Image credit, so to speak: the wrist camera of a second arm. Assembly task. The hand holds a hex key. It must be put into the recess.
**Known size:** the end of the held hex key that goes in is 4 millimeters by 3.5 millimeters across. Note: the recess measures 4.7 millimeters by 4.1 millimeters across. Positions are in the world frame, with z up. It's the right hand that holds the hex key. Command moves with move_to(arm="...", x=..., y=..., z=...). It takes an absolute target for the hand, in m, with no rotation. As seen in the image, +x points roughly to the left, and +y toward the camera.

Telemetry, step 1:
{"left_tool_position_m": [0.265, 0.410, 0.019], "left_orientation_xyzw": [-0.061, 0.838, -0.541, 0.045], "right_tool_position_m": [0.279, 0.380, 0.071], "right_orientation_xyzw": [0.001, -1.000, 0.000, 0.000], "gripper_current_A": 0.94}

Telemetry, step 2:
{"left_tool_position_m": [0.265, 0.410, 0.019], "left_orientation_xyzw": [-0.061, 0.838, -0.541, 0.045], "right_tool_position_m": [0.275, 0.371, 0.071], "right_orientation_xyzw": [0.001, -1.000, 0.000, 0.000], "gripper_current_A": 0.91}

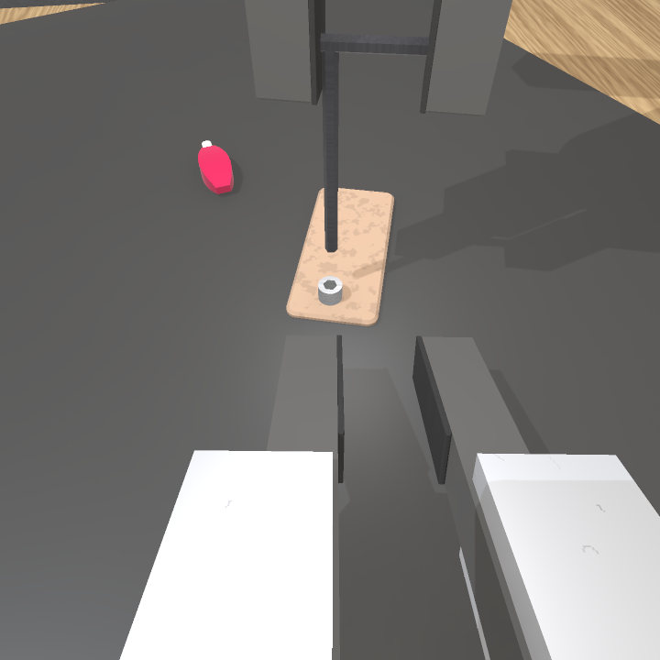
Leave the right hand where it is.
move_to(arm="right", x=0.275, y=0.371, z=0.071)
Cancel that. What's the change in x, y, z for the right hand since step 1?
[-0.004, -0.009, 0.000]
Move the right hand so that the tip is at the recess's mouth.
move_to(arm="right", x=0.275, y=0.377, z=0.061)
